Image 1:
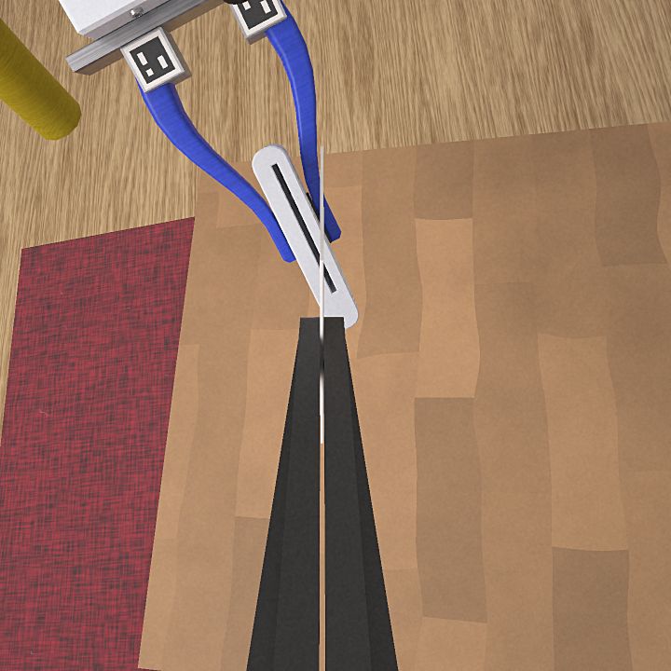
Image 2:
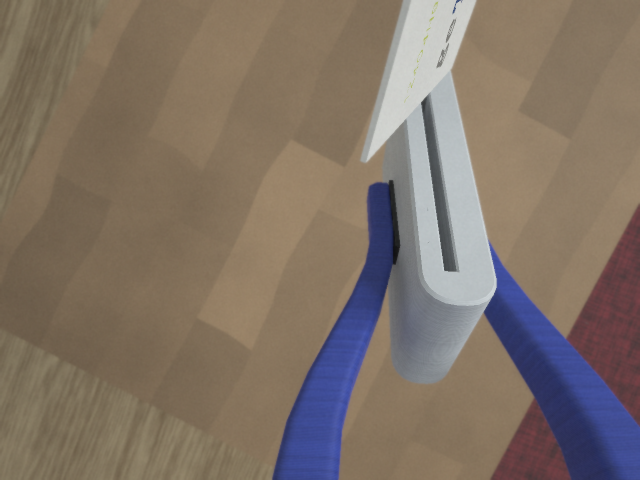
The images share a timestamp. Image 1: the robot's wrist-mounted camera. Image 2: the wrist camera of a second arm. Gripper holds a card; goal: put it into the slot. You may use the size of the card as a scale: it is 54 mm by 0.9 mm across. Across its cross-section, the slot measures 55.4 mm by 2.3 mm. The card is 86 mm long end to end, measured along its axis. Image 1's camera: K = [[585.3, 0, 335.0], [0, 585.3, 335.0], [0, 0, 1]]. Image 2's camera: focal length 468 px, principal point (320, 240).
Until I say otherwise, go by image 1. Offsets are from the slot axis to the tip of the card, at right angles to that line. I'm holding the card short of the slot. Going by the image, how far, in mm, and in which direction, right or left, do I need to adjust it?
5.6 mm, left
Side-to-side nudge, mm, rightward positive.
-5.6 mm
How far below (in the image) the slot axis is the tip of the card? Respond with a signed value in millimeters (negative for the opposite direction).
-6.3
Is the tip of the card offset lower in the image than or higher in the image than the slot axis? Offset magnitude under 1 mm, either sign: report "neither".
higher
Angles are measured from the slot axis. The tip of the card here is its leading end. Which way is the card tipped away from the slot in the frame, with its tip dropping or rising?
rising
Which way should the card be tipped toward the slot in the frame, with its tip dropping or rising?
dropping
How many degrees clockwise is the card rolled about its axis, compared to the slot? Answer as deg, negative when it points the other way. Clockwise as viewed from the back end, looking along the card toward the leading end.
+24
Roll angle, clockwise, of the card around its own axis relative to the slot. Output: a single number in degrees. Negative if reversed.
+24
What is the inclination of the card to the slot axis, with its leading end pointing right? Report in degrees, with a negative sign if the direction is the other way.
+3
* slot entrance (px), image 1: (305, 230)
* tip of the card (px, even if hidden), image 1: (321, 221)
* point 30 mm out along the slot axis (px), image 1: (307, 245)
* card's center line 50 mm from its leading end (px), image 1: (321, 288)
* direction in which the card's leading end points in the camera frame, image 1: [-0.02, -0.56, 0.83]
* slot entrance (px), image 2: (435, 165)
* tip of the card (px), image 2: (416, 104)
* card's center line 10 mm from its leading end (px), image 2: (434, 50)
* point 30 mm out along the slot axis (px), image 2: (473, 33)
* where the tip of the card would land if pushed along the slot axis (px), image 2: (401, 175)
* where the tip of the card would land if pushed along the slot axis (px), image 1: (319, 214)
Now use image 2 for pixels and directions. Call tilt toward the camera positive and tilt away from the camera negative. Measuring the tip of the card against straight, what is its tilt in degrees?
+14°
